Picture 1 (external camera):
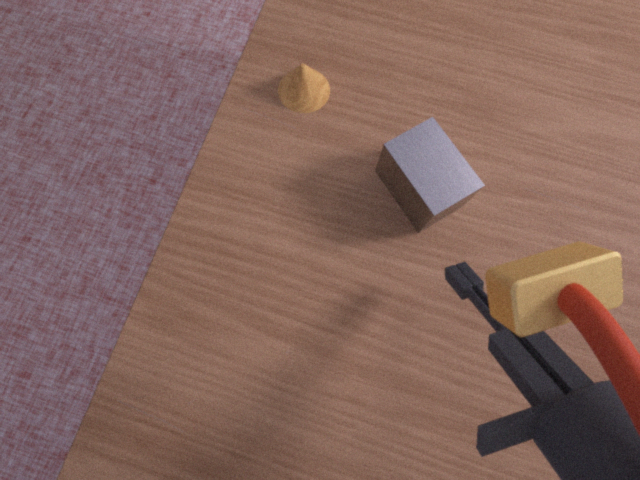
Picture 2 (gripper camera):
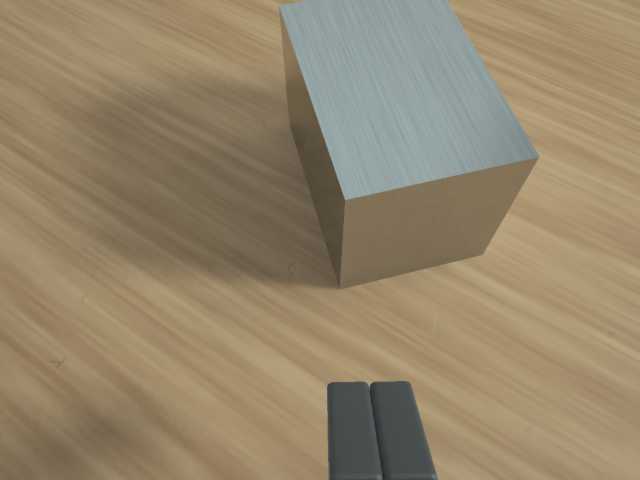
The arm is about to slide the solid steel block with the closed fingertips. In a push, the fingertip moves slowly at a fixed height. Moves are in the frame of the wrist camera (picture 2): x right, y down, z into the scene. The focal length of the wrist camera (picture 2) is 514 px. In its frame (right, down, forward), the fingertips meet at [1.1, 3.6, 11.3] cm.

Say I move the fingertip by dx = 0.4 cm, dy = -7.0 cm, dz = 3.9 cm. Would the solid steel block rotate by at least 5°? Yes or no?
Yes

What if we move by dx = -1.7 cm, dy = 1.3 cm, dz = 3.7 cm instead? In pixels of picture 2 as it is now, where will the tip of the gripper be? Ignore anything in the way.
[296, 409]

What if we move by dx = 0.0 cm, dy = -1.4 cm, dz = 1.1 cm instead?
[362, 333]
